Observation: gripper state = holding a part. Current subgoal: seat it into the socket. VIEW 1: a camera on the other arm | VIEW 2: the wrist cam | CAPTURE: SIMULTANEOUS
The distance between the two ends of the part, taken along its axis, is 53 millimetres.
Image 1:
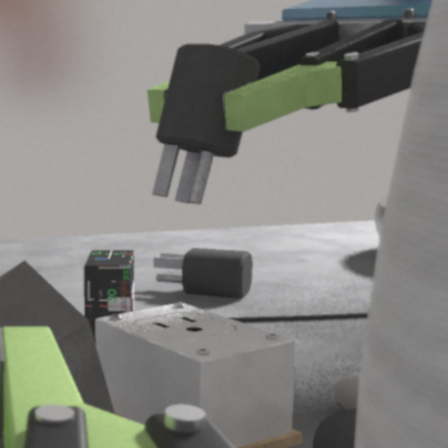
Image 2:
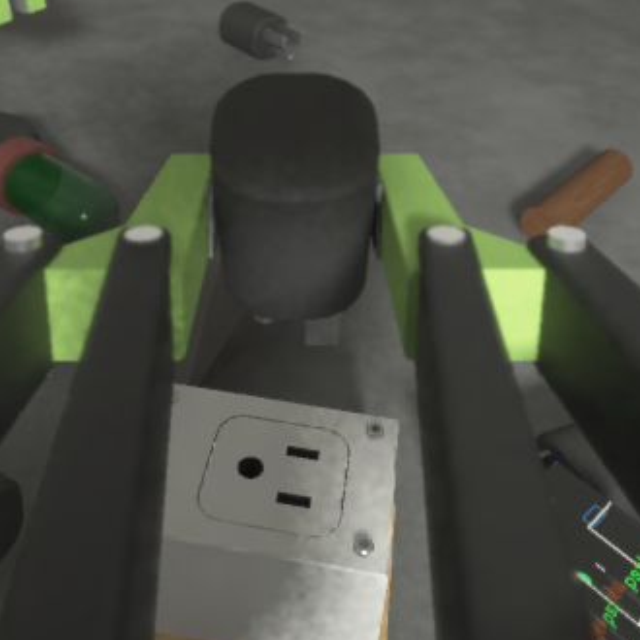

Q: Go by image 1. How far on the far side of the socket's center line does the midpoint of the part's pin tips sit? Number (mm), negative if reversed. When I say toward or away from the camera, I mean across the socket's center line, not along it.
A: 1.5
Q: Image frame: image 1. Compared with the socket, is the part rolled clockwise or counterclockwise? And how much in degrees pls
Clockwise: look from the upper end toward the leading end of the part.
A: 10° counterclockwise
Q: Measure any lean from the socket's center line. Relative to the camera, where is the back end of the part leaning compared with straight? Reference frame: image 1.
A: Away from the camera
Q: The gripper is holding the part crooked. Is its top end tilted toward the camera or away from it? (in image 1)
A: away
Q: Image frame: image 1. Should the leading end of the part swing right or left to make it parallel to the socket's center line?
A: right
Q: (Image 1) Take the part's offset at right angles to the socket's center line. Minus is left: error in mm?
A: -1.3 mm
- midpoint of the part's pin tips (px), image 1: (181, 201)
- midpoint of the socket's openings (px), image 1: (183, 325)
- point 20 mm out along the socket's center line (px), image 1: (184, 273)
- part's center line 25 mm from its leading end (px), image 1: (199, 132)
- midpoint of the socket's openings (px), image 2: (276, 471)
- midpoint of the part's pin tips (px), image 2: (294, 314)
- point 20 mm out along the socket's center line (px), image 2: (279, 407)
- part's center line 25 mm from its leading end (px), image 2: (294, 238)
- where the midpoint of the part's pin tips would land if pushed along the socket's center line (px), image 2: (284, 473)
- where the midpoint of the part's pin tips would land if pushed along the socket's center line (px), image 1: (180, 324)
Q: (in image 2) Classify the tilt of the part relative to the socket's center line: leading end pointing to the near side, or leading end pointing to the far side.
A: far side
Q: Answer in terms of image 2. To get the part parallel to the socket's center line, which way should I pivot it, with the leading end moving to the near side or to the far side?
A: near side
